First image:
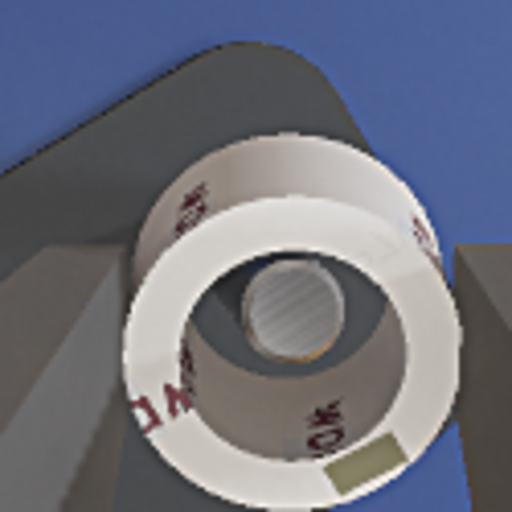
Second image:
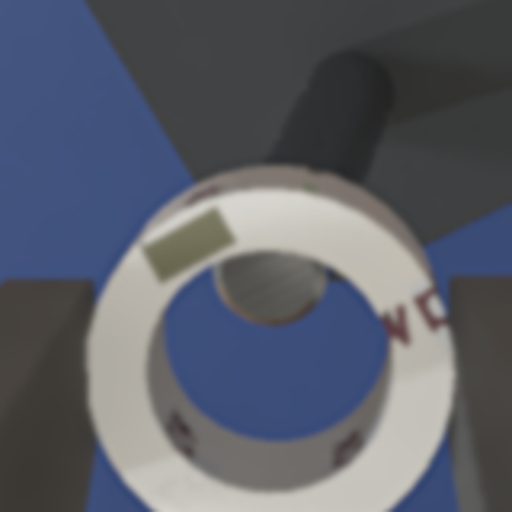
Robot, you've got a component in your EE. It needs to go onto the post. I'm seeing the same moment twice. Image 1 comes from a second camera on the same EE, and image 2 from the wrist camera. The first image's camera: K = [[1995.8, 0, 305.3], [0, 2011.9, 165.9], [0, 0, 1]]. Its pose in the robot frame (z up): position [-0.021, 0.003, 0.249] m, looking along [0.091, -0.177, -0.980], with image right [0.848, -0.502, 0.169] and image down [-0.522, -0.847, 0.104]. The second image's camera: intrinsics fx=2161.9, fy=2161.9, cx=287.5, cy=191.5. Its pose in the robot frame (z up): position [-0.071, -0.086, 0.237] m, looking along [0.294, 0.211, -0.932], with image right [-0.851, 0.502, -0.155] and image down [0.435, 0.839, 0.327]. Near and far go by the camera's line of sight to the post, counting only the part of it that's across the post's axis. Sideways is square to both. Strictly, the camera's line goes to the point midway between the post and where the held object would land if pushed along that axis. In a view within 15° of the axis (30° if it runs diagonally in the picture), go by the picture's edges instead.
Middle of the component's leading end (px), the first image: (286, 282)
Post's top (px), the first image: (294, 313)
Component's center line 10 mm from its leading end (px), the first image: (290, 325)
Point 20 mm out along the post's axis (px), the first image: (333, 355)
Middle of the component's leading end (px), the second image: (276, 331)
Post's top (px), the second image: (268, 276)
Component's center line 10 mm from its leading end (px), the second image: (272, 354)
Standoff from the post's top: 3.6 mm
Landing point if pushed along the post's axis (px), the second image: (283, 315)
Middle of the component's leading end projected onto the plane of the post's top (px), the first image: (280, 275)
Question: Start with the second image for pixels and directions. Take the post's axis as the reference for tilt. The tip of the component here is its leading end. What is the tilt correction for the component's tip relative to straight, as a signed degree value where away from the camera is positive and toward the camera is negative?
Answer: -14.2°
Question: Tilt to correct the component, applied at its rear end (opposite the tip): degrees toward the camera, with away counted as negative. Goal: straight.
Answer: -14.2°
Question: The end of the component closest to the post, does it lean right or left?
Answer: It leans left.
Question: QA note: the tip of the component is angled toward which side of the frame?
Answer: Left
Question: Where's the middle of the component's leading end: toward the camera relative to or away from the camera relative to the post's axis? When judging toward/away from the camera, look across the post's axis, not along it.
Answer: Away
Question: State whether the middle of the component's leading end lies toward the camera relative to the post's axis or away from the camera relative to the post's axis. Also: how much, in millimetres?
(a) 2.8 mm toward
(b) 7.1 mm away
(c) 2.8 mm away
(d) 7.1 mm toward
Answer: c
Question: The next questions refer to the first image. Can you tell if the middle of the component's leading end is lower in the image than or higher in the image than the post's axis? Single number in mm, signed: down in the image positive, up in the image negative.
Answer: -3.5
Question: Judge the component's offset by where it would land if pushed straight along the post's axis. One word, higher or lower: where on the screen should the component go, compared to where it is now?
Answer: lower
